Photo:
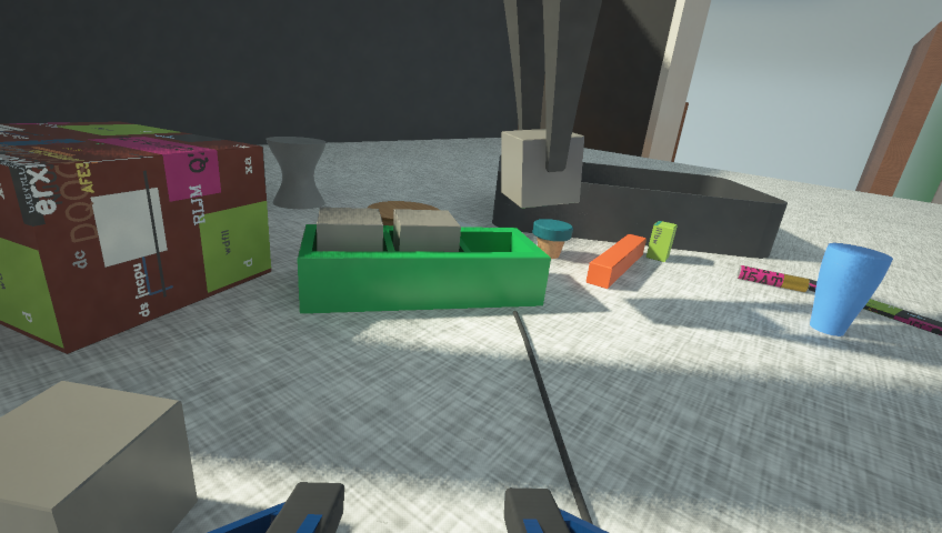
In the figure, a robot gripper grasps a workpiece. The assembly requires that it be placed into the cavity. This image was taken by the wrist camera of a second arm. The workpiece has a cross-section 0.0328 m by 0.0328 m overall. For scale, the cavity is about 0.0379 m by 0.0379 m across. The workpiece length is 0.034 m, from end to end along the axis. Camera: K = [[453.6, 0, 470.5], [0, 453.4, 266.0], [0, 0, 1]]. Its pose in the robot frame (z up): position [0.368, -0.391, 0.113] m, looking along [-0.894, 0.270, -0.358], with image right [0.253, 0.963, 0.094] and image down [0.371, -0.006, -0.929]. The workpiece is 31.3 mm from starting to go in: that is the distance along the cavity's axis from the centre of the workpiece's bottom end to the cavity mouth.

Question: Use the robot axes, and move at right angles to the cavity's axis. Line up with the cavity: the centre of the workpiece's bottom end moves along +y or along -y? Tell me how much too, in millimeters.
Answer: -y, 18 mm
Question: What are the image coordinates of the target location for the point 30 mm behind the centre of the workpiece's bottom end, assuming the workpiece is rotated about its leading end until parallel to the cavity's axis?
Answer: (547, 142)
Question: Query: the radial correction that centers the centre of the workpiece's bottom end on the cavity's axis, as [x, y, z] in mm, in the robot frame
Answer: [-16.4, -17.8, 0.0]
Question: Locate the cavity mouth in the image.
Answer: (493, 241)
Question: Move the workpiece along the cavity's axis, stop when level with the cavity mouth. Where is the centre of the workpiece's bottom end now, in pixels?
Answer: (530, 250)
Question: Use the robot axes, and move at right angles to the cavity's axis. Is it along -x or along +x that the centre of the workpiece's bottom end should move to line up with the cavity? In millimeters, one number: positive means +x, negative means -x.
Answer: -16
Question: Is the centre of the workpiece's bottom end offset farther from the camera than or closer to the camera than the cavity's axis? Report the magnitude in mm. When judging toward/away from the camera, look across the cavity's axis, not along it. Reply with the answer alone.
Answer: Closer, 9 mm
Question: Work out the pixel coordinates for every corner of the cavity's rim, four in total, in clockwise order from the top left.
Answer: (455, 231), (512, 232), (534, 252), (471, 251)
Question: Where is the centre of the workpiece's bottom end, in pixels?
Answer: (538, 197)
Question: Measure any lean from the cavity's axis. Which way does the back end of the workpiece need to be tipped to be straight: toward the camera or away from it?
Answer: The back end needs to be tipped away from the camera.
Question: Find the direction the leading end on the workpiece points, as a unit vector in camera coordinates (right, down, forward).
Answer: [0.02, 0.91, 0.41]
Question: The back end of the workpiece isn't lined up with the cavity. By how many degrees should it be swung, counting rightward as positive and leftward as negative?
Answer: +6°
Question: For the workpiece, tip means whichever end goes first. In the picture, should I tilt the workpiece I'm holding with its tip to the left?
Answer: Yes
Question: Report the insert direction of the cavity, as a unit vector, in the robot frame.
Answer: [0.00, 0.00, -1.00]
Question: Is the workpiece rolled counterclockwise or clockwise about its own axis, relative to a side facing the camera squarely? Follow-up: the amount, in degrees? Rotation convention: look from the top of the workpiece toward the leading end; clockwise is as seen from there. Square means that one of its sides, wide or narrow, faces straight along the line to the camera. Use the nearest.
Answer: Counterclockwise, 23°
